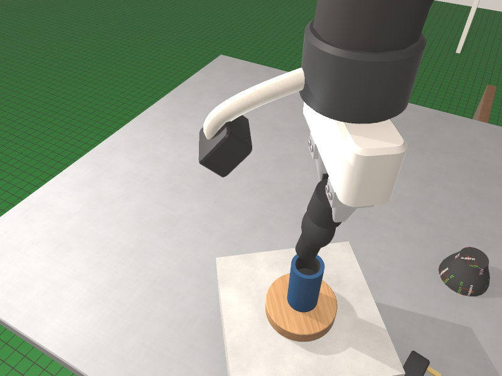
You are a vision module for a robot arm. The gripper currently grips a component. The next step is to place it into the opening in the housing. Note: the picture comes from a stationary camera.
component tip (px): (306, 250)
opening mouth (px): (307, 264)
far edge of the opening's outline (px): (309, 255)
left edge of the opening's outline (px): (295, 262)
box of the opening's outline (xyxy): [295, 254, 320, 275]
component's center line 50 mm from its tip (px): (319, 223)
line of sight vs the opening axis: 37.5°
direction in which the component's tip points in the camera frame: [-0.15, 0.62, 0.77]
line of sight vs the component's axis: 34.1°
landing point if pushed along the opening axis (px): (304, 261)
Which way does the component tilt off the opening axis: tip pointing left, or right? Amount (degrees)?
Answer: left, 9.9°
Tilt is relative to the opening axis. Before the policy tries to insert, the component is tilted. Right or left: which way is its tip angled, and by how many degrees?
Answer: Left, 9.9 degrees
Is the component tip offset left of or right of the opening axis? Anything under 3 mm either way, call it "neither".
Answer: left
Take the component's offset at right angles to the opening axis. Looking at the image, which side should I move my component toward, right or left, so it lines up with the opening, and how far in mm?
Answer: Right, 4 mm
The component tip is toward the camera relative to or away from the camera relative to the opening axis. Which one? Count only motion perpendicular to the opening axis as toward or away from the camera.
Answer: away
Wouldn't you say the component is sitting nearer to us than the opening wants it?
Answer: No
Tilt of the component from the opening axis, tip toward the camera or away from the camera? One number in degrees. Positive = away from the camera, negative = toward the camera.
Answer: 6.4
